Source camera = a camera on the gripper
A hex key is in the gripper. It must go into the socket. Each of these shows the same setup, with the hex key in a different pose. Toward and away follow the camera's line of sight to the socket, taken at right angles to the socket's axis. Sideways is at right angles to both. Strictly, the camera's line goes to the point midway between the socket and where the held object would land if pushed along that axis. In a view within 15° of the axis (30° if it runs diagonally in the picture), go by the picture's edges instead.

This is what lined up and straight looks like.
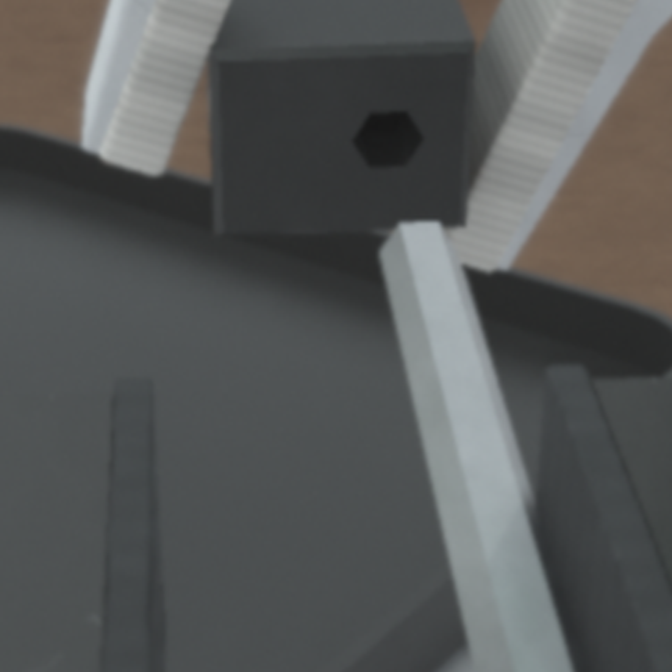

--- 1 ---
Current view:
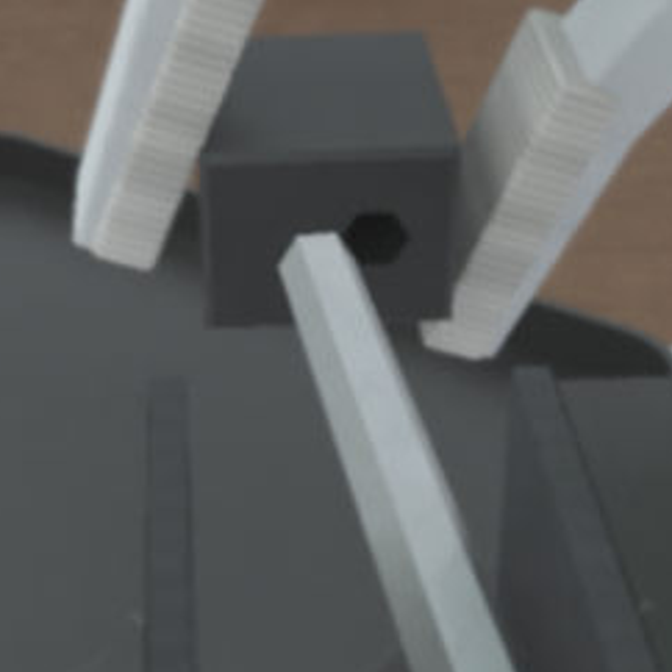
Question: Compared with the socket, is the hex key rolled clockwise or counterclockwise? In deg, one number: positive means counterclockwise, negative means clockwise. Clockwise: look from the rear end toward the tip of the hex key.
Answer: 0.0
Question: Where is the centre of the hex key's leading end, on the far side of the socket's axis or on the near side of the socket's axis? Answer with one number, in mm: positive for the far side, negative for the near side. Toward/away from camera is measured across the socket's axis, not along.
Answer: -10.3
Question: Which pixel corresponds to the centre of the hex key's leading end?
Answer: [315, 261]

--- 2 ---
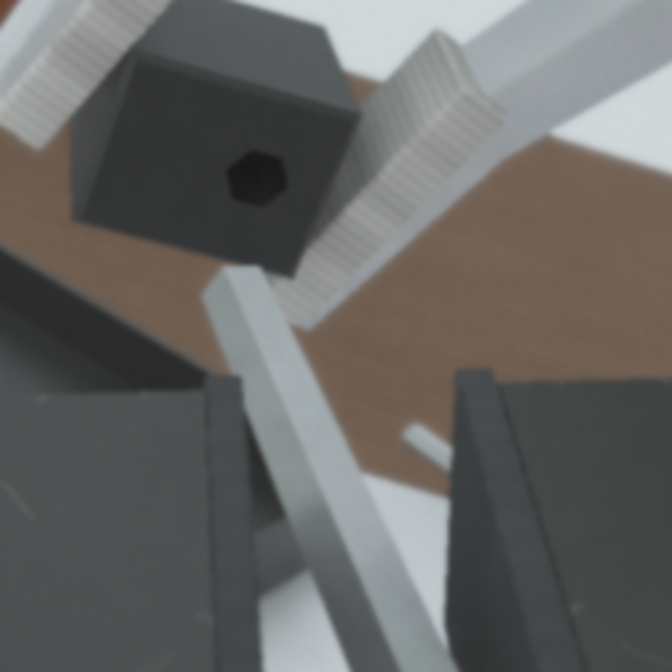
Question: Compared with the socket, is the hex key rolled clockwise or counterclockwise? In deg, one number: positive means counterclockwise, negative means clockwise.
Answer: 12.0
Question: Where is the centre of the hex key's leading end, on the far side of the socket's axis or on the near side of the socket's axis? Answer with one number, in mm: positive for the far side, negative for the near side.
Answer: -4.5
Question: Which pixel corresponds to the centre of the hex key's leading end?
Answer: [237, 294]

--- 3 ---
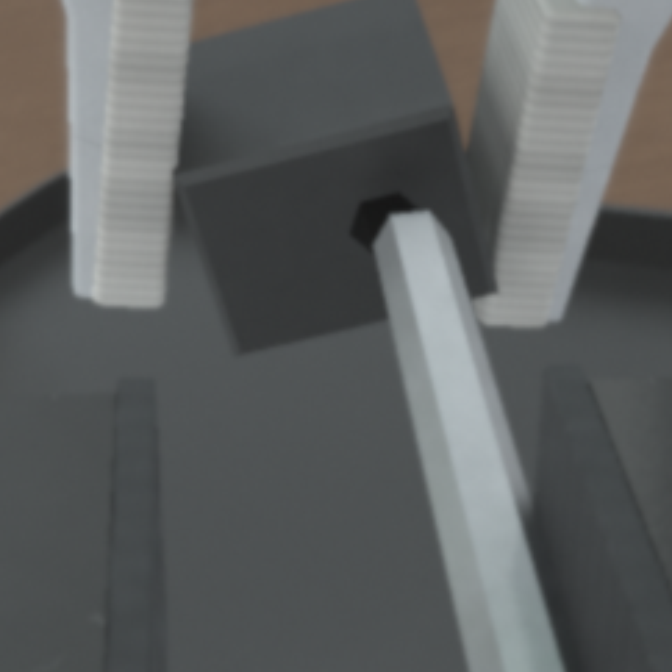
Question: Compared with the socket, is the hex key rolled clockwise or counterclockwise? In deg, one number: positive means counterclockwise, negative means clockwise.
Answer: -9.4
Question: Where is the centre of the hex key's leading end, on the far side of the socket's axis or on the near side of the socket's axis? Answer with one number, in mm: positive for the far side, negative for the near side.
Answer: -1.4
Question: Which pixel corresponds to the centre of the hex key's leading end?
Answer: [411, 238]

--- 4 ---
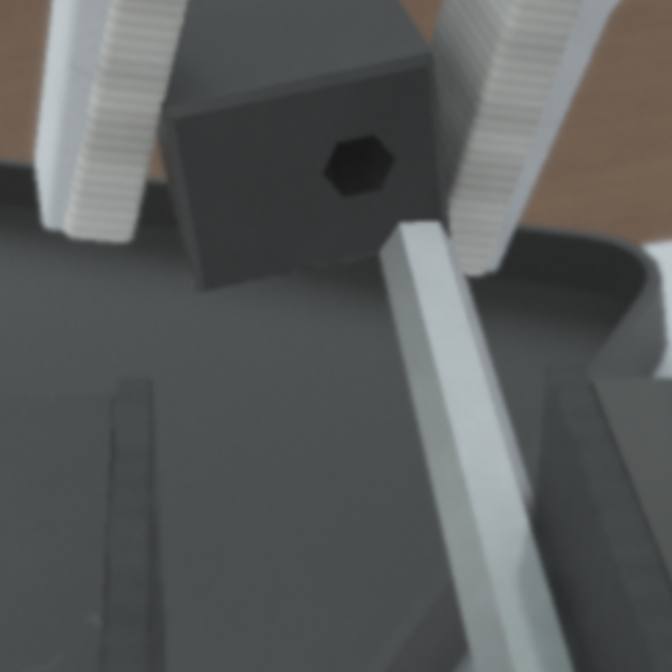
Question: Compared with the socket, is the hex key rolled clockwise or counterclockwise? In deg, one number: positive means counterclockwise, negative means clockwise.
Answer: -7.2
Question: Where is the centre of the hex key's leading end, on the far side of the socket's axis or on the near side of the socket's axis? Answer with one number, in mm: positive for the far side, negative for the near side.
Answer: 1.2
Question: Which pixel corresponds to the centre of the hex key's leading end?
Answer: [417, 248]

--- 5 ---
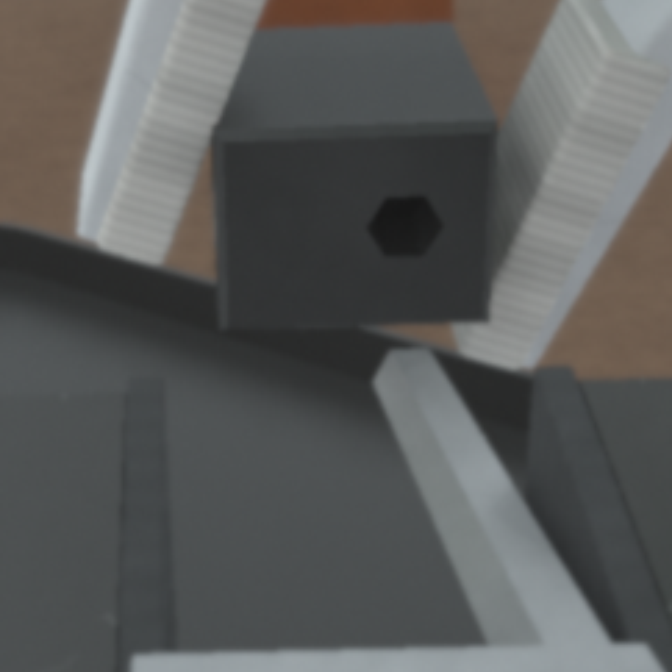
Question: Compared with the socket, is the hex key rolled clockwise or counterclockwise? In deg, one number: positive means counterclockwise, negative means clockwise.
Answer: 0.0
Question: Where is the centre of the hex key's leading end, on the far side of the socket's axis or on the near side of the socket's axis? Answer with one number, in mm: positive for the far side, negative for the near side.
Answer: 9.6
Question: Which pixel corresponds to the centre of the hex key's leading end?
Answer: [409, 379]

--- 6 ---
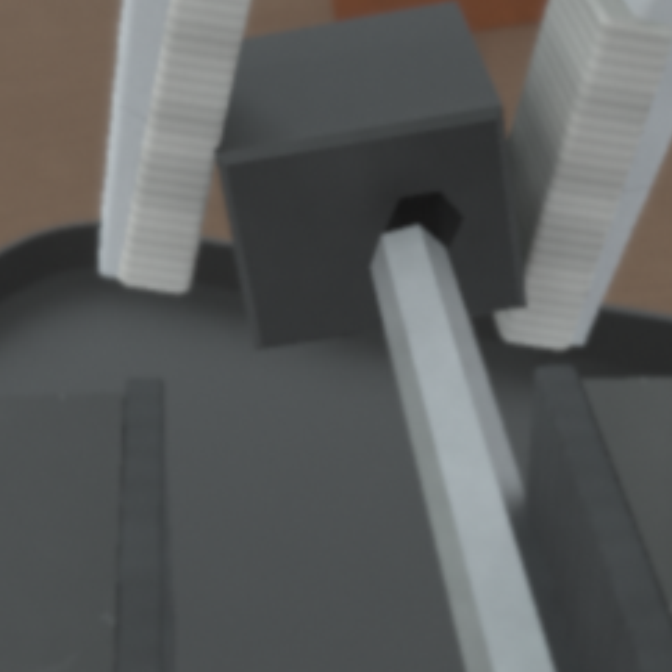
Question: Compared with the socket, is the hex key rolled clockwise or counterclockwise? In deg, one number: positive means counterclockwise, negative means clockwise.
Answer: 5.8
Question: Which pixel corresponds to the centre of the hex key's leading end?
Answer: [407, 255]

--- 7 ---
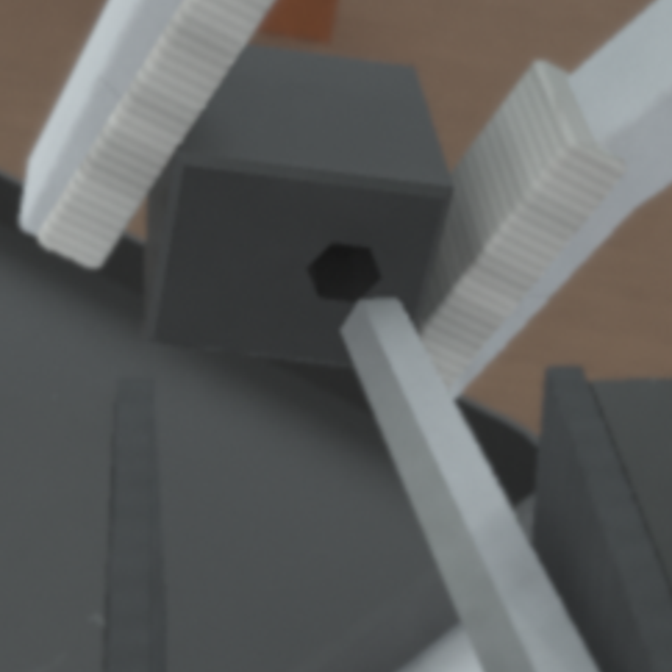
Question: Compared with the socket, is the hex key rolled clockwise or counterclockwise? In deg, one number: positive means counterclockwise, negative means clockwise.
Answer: 7.6
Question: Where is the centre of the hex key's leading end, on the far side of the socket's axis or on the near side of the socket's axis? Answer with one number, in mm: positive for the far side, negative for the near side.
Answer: 1.1
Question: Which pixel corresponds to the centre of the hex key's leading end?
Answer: [376, 328]
